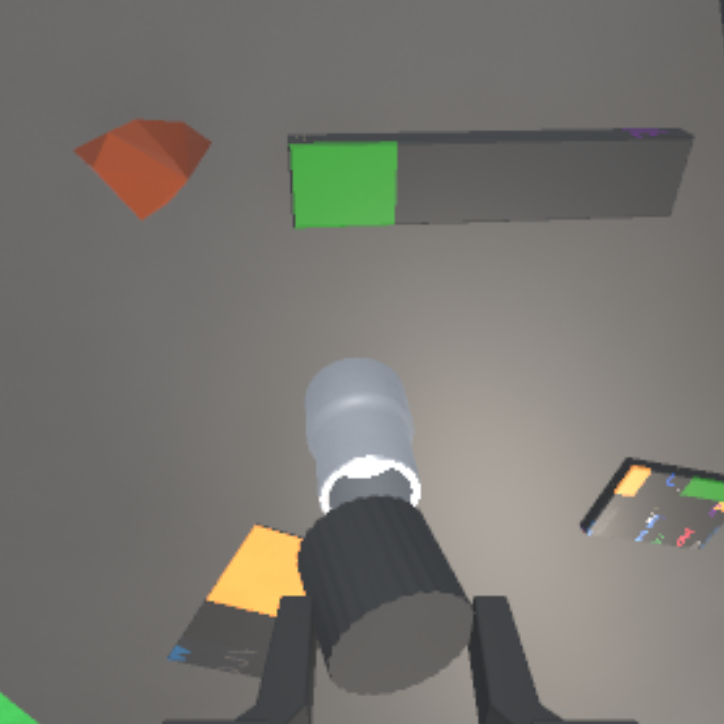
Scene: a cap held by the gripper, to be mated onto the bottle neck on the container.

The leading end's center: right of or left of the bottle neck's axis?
Left

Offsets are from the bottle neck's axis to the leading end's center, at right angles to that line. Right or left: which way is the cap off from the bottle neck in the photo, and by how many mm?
Left, 3.5 mm

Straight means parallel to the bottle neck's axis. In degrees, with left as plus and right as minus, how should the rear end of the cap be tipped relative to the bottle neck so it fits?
+11.5°

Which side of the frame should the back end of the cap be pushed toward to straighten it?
Left
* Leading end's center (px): [362, 546]
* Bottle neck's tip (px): [370, 496]
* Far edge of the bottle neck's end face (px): [375, 529]
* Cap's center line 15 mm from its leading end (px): [384, 598]
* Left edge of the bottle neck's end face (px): [321, 504]
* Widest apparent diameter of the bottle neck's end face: 99 px
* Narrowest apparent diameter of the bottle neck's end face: 70 px
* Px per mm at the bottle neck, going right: 4.1
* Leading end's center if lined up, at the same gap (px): [377, 540]
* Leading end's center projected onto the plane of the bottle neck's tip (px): [356, 502]
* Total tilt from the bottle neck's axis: 11.6°
